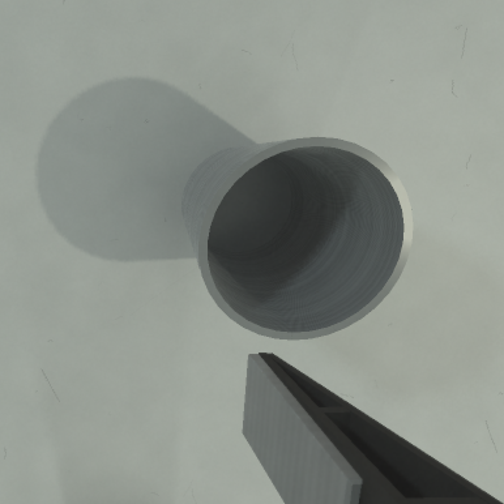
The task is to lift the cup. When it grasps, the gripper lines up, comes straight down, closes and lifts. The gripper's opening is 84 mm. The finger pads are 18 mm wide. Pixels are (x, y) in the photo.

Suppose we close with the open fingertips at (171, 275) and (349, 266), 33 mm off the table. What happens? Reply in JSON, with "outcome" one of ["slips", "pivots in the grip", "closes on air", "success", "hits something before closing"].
{"outcome": "success"}
